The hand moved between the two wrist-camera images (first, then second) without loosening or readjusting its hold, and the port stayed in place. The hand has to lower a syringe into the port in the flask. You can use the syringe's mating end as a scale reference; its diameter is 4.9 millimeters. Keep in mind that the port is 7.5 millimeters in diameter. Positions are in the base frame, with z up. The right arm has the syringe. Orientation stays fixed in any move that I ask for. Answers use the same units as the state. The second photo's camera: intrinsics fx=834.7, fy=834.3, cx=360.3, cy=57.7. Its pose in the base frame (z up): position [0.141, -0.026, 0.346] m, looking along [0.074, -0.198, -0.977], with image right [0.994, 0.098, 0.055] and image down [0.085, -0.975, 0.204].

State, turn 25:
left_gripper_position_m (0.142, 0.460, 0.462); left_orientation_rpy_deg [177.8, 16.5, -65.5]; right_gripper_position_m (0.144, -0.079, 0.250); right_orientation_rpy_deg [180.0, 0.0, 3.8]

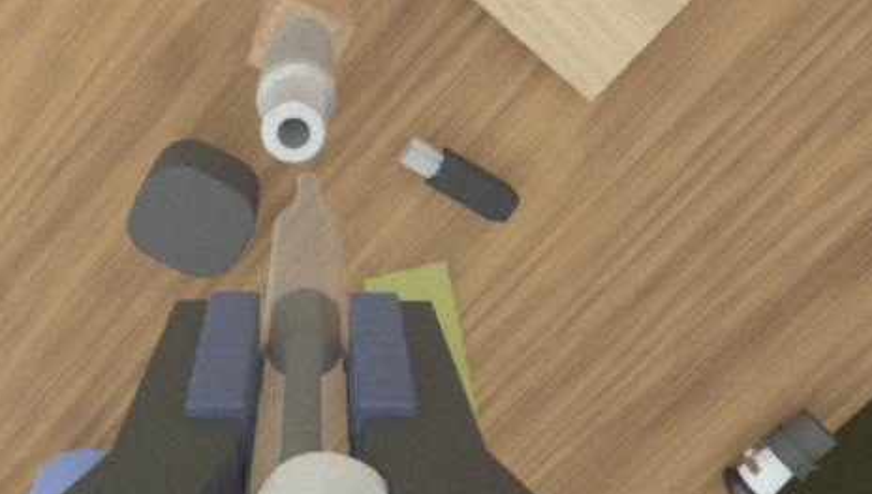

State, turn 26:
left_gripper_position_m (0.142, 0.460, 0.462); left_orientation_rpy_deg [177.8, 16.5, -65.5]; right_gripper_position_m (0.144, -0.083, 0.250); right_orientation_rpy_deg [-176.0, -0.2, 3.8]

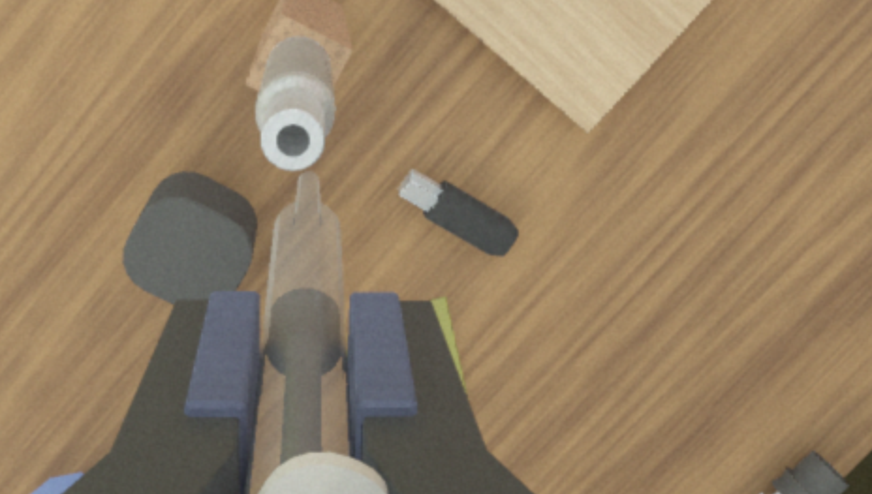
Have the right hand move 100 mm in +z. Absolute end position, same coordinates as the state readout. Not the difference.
(0.144, -0.083, 0.350)
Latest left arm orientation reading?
[177.8, 16.5, -65.5]
